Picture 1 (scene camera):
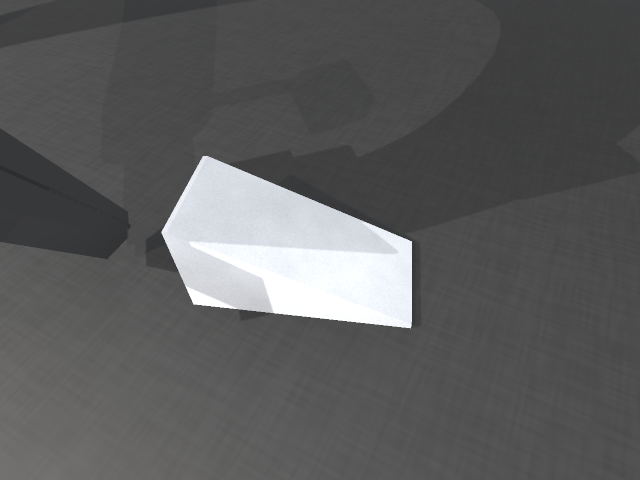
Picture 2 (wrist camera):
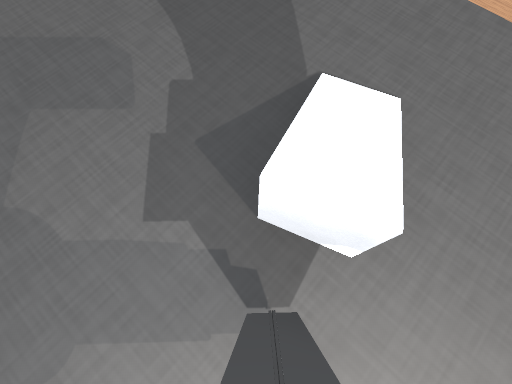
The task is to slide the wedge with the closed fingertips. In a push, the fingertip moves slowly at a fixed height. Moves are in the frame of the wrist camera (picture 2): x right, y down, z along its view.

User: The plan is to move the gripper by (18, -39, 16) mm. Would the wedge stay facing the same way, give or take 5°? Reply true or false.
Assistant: true

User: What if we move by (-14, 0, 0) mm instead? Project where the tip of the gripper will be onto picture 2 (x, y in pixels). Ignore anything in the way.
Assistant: (232, 328)
